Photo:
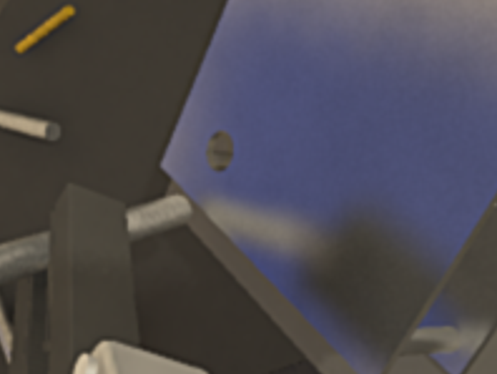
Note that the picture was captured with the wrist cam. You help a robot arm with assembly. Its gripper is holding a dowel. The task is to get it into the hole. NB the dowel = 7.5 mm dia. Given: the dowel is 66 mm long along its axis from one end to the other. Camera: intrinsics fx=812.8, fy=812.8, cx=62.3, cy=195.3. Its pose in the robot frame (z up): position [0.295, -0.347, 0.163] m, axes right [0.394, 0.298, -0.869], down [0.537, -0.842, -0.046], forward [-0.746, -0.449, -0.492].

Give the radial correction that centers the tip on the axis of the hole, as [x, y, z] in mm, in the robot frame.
[1.1, 17.3, 0.0]

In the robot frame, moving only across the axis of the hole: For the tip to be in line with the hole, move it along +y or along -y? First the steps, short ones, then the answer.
Move toward the bottom of the picture ≈ -14.6 mm, along [0.49, -0.87, 0.00]
Move to the far side ≈ -9.4 mm, along [-0.87, -0.49, 0.00]
y: -14.6 × -0.87 + -9.4 × -0.49 = 17.3 mm
Answer: +y

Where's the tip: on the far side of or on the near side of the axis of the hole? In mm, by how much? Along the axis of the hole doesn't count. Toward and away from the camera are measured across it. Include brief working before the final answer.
Tip at [178, 210], hole at [219, 151]
Gap along the axis ≈ 3.4 mm
Pushed straight in, it lands at [189, 210]
Its miss has a component of 25.6 px to the far side
Scale that way ≈ 2.72 px/mm
Offset = 25.6 / 2.72 = 9.4 mm
Answer: far side, 9.4 mm

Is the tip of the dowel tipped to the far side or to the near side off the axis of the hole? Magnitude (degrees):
far side, 17°

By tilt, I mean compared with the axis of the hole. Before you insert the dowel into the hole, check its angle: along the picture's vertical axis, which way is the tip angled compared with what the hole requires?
Up

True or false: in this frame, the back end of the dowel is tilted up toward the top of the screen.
False
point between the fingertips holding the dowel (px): [71, 235]
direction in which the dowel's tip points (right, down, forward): [0.69, -0.17, 0.70]
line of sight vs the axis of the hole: 50°
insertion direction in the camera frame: [0.87, 0.05, 0.49]
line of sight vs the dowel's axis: 38°
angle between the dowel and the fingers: 48°
